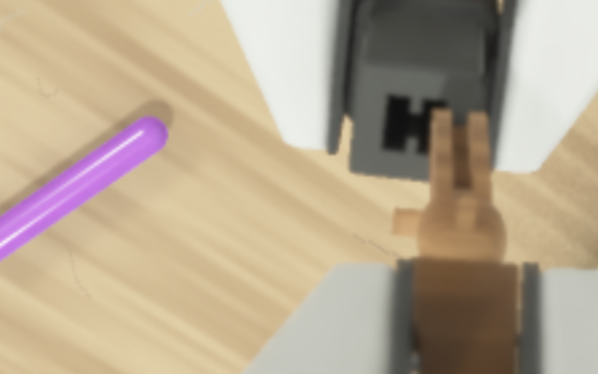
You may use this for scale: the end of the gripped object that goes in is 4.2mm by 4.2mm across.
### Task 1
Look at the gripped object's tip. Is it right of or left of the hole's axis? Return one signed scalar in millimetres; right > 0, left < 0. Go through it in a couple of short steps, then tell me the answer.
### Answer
Tip at (457, 135), hole at (414, 125)
Gap along the axis ≈ 0.2 mm
Pushed straight in, it lands at (457, 134)
Its miss has a component of 44.3 px right
Scale that way ≈ 12.25 px/mm
Offset = 44.3 / 12.25 = 3.6 mm
So: 3.6

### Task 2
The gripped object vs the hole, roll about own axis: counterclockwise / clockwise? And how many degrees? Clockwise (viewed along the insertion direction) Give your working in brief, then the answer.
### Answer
Across its tip, its midline runs from (432, 133) to (483, 137)
Matched to the hole, that would run from (432, 132) to (483, 137)
So it's rolled about 1° counterclockwise
So: Counterclockwise, 1°

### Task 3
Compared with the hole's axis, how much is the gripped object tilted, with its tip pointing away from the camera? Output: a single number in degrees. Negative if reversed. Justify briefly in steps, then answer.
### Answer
If it were straight, the gripped object would be seen about 22° from end-on
It's seen about 22° from end-on
Its back end leans 22 - 22 = 0°
So: 0

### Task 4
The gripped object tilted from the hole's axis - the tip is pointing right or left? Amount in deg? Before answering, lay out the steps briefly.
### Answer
Tip at (457, 135)
30 mm back along its center line: (464, 313)
If it were straight, that would be at (450, 307)
The difference has a component of 14.7 px right
At about 15.58 px/mm, that's 14.7 / 15.58 = 0.9 mm
Its back end leans asin(0.9 / 30) = 2° that way, so its tip points left
So: Left, 2°

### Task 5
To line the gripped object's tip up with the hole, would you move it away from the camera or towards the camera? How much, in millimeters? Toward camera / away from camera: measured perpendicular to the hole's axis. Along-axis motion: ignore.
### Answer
Towards, 0.4 mm
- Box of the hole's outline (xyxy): [382, 95, 446, 155]
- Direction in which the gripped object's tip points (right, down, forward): [0.03, -0.37, 0.93]
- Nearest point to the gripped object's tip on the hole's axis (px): (414, 126)
